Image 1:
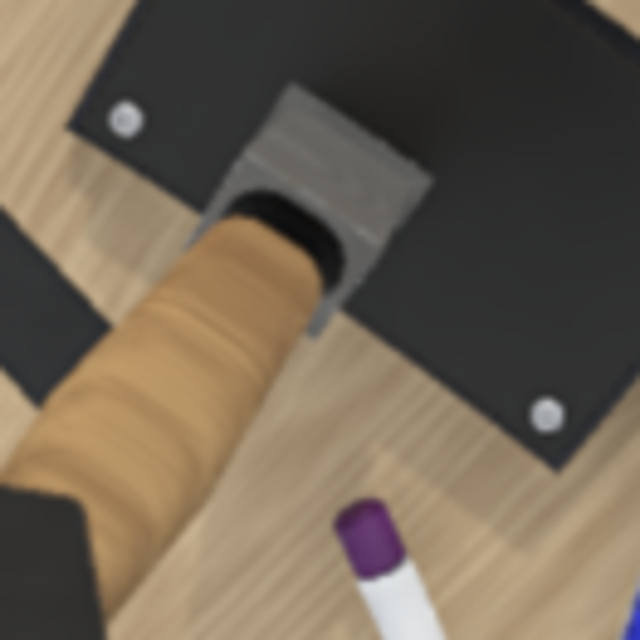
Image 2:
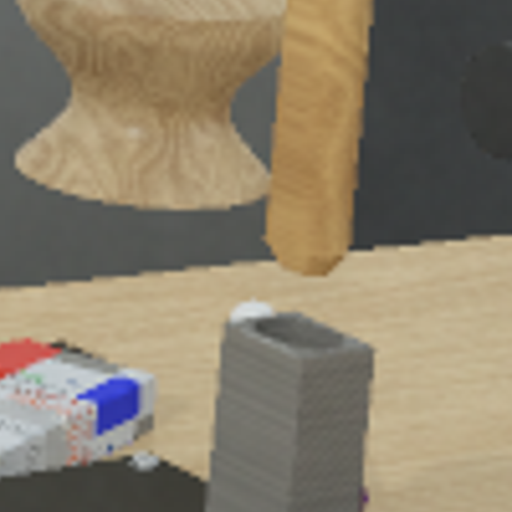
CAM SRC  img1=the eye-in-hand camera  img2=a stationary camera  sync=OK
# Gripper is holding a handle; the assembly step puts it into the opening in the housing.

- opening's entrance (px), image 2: [299, 333]
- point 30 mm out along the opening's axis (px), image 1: [228, 321]
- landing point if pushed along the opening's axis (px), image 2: [298, 334]
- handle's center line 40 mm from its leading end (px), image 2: [327, 17]
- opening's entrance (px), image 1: [281, 247]
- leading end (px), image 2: [304, 268]
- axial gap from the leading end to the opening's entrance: 11 mm
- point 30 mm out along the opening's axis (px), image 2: [317, 145]

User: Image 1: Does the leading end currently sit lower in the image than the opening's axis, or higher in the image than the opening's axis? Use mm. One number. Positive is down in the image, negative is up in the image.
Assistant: -1
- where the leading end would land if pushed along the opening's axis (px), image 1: [281, 243]
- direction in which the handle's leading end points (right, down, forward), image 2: [-0.08, 0.99, 0.11]
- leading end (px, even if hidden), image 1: [264, 266]
